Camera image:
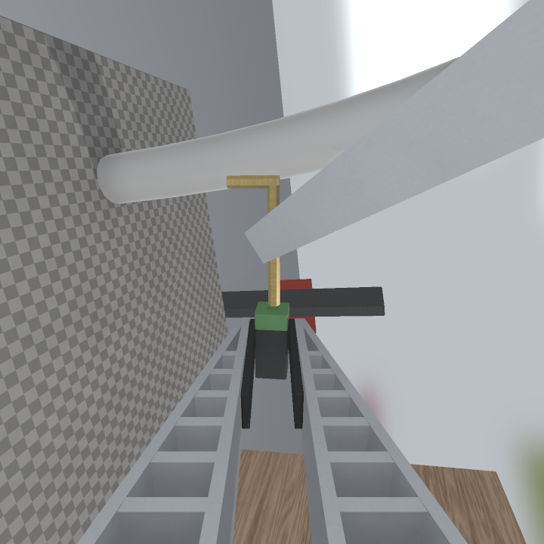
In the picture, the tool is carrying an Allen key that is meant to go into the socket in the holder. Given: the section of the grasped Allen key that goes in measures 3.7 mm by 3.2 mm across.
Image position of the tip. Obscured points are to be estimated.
(274, 305)
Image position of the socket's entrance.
(272, 308)
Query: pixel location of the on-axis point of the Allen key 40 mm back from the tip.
(273, 178)
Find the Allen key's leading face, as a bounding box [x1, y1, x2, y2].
[268, 303, 279, 307]
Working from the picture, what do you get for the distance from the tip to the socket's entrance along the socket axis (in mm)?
1.6 mm
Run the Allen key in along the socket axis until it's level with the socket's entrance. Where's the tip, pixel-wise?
(274, 309)
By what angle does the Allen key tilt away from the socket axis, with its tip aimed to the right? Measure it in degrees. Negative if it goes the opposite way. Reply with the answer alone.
0.6
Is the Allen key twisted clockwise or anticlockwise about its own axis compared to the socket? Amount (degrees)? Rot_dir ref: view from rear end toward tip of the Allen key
Unclear from this view: somewhere between 9.0° clockwise and 32.0° anticlockwise. A closer look or another angle would help.
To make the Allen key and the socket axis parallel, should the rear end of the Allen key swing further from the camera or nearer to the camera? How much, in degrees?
nearer, 1.6°
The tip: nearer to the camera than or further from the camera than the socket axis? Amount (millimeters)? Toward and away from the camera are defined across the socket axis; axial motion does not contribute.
nearer, 1.0 mm
